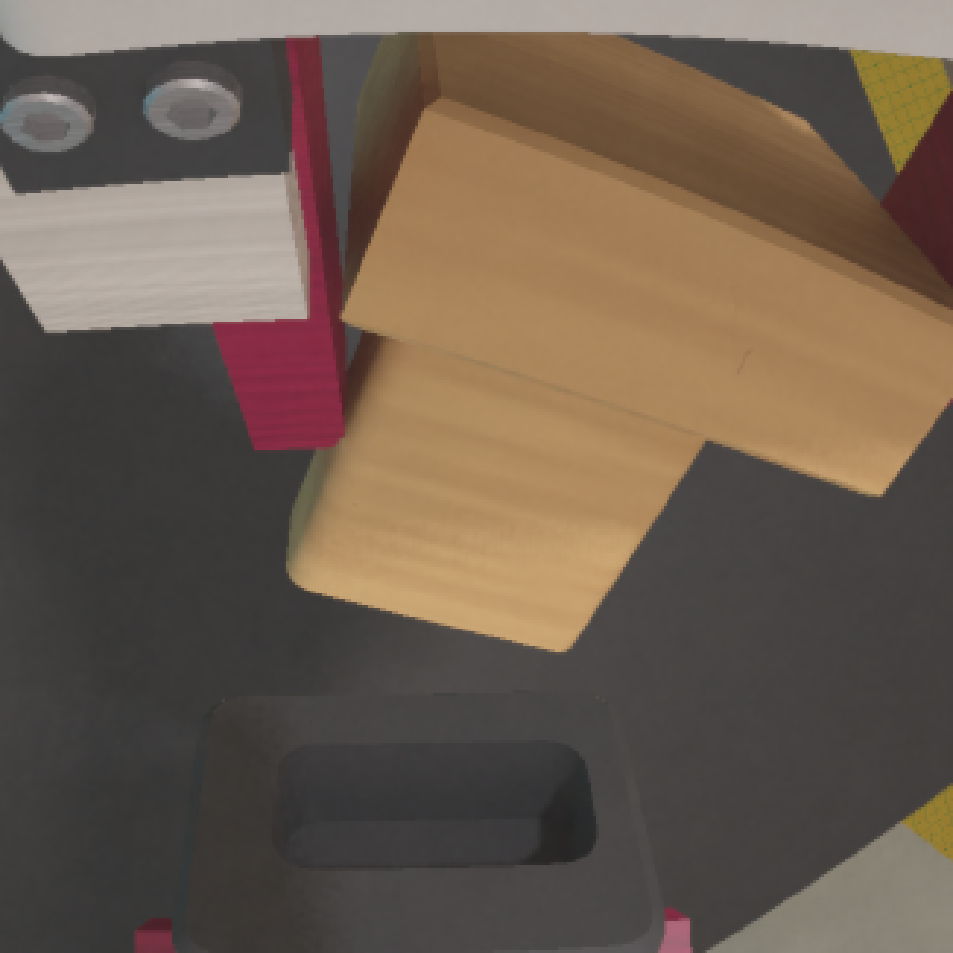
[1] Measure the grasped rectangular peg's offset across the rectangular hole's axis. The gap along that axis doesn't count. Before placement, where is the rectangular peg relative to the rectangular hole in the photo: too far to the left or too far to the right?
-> It's too far to the left.
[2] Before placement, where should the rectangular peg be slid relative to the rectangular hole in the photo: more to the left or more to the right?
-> It should be slid more to the right.
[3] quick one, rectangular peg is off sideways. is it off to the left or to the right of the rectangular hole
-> to the left
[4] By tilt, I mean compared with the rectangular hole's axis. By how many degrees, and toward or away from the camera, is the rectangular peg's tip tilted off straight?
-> 2 degrees, away from the camera.
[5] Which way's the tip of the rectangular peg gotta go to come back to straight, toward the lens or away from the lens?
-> Toward
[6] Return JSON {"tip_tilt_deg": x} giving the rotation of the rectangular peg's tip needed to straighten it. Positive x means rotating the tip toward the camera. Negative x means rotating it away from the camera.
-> {"tip_tilt_deg": 2}
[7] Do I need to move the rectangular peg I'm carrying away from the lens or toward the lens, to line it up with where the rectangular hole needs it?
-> I need to move it toward the lens.
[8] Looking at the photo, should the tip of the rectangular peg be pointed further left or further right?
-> It should be pointed further right.
